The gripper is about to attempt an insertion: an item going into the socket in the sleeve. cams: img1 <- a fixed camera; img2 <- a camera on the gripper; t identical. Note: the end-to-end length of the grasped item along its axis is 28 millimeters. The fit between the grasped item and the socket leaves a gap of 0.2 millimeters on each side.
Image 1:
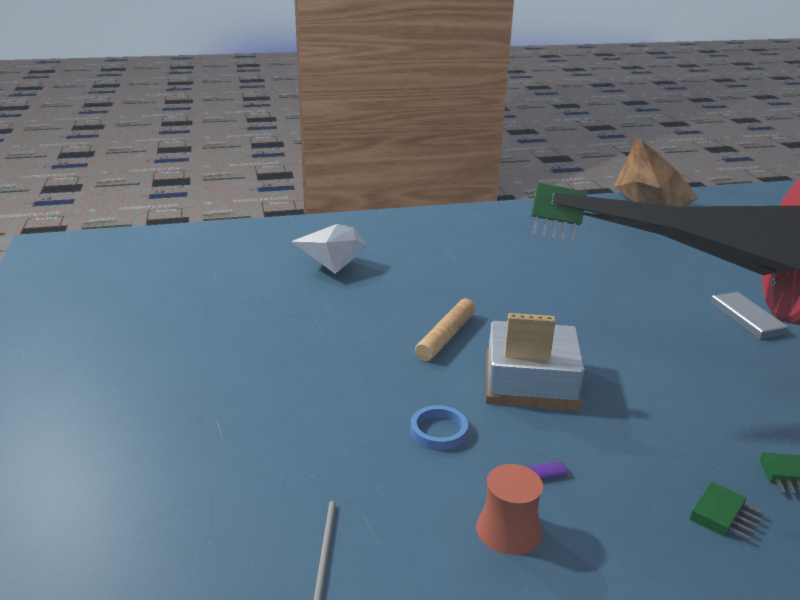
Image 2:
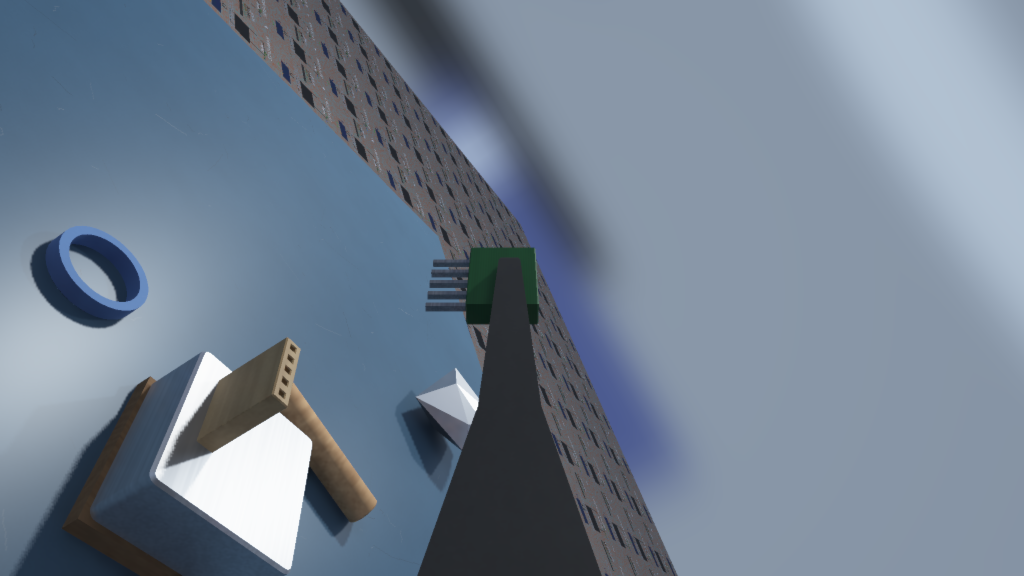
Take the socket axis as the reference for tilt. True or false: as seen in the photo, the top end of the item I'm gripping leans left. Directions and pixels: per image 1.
False
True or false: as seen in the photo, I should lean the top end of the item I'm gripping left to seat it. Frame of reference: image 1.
True
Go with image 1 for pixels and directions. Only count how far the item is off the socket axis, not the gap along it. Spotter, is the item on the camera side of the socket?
Yes
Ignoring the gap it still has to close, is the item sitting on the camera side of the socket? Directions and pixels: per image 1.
Yes
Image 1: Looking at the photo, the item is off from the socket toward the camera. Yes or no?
Yes
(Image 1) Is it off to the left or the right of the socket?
right
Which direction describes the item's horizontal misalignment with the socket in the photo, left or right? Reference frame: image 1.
Right
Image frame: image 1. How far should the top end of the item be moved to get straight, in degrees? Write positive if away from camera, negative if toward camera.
-33°
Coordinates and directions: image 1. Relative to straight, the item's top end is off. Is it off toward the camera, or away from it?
away
